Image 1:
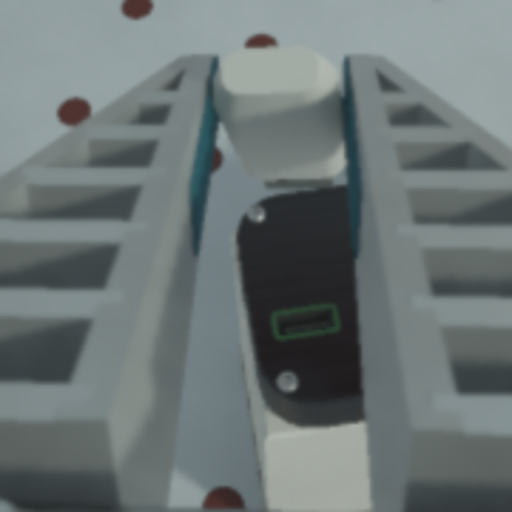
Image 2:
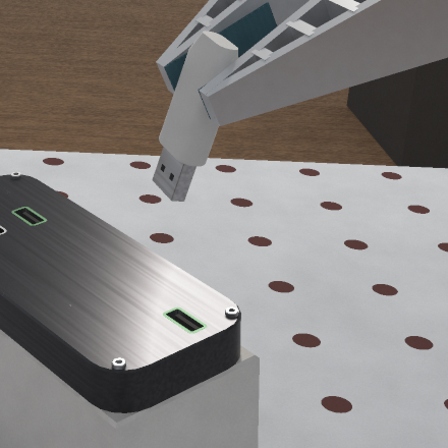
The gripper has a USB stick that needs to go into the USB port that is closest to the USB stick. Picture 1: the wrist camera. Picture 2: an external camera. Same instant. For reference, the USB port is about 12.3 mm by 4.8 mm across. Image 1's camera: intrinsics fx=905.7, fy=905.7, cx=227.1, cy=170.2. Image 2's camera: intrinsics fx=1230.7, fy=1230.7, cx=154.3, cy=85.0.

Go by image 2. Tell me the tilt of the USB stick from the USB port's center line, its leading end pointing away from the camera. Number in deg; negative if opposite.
-4

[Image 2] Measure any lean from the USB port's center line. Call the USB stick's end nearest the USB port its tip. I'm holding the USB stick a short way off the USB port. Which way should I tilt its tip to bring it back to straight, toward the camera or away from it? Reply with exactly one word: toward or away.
away

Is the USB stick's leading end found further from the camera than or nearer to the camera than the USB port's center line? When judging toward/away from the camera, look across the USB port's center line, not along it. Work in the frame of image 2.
nearer

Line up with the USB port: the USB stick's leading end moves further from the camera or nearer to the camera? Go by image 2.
further

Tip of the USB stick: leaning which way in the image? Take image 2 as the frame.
Left

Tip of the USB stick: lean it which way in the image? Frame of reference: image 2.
Right

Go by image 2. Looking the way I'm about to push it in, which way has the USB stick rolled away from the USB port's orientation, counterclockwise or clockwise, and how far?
Clockwise, 11°.
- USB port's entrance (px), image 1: (305, 321)
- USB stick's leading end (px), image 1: (299, 176)
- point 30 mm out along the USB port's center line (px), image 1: (307, 248)
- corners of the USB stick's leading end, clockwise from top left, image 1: (266, 166), (333, 163), (334, 187), (266, 190)
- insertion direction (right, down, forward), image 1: [0.05, 0.59, 0.81]
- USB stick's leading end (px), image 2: (167, 191)
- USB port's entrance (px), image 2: (184, 320)
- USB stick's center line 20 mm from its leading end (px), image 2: (190, 126)
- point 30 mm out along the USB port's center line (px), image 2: (184, 229)
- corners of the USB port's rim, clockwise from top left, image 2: (165, 314), (177, 308), (204, 326), (191, 332)
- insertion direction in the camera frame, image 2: [0.01, 0.93, 0.37]
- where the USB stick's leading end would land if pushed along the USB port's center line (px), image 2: (169, 328)
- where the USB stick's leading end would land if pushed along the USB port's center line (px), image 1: (297, 296)

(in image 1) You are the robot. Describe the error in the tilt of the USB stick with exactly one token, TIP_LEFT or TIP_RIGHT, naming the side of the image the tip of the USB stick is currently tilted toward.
TIP_RIGHT

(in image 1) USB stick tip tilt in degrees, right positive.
5

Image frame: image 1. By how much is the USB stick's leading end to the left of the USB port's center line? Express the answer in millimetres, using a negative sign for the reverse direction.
1.8
